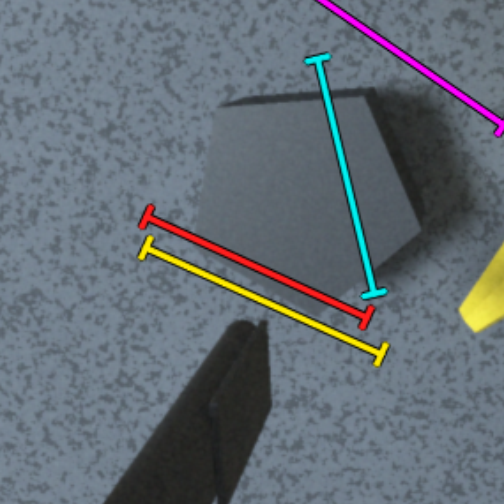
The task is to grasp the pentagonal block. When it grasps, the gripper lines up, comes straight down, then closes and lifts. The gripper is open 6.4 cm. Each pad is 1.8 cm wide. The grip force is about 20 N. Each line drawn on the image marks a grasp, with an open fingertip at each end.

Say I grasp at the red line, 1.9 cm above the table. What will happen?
It's held firmly, and lifts cleanly.
